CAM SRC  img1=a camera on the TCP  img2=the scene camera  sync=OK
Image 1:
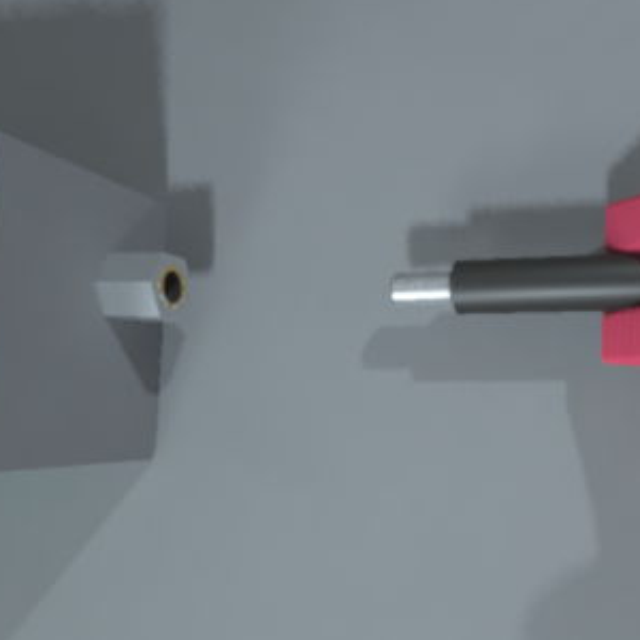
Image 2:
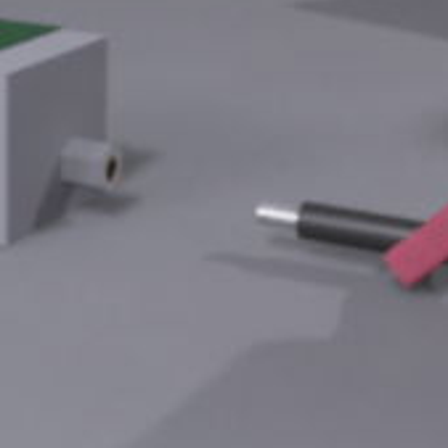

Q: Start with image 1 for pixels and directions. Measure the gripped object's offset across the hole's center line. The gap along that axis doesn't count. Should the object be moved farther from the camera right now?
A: No
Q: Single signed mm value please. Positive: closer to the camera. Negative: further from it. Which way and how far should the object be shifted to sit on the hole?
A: 4.2
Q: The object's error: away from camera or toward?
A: Away from the camera.
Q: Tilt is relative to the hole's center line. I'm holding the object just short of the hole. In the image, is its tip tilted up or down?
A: Down
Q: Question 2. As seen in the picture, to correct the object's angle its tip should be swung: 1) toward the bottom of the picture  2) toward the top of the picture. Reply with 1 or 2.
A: 2
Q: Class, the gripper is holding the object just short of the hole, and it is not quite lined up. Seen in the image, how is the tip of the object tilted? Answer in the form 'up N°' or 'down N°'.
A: down 2°
